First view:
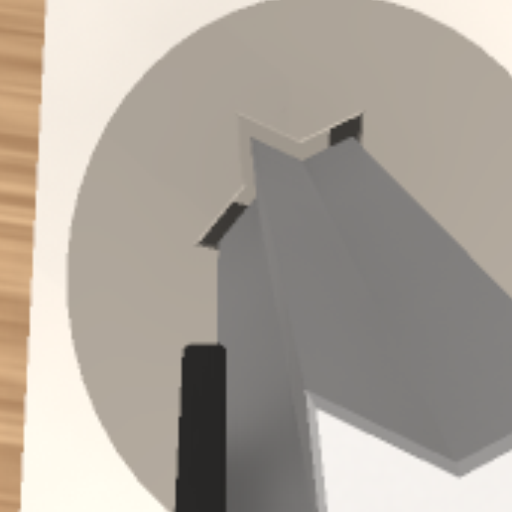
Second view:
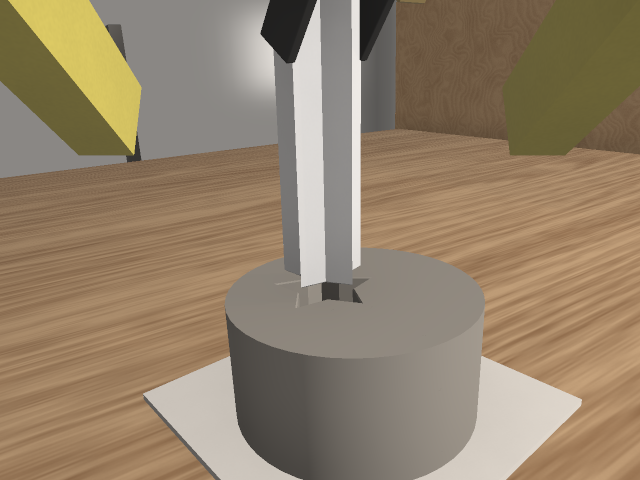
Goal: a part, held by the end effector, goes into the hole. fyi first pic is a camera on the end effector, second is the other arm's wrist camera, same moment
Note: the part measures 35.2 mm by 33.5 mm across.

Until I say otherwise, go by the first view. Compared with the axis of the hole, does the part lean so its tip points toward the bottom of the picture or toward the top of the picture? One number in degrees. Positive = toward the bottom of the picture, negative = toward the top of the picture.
-1.2
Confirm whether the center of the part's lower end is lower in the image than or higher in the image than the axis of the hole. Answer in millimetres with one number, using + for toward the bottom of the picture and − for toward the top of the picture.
-0.1
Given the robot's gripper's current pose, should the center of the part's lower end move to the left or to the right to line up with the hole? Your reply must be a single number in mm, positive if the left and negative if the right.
-0.4
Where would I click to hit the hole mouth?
(301, 206)
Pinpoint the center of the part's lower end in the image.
(302, 211)
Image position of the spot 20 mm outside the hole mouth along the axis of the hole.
(310, 226)
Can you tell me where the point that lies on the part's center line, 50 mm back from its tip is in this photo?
(331, 286)
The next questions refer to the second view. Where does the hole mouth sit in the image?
(325, 286)
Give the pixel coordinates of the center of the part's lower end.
(323, 273)
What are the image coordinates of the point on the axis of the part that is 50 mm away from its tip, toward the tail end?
(321, 163)
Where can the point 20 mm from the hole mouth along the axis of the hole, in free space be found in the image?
(323, 245)
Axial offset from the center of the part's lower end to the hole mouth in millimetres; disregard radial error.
6.7 mm
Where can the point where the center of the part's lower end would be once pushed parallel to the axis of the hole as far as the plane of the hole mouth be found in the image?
(324, 287)
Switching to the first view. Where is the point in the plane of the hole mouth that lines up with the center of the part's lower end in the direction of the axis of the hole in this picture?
(299, 205)
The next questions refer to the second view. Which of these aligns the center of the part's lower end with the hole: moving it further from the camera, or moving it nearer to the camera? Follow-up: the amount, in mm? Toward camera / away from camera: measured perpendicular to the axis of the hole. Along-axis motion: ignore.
further, 0.1 mm
